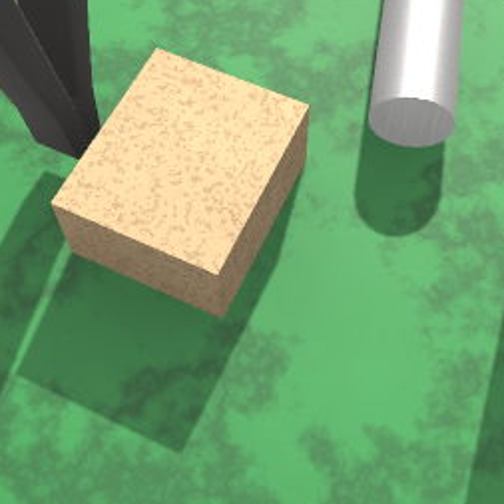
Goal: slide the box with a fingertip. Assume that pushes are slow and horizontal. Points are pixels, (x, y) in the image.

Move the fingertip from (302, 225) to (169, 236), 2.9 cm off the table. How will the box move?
It slides, and turns clockwise by about 30° (seen from above).
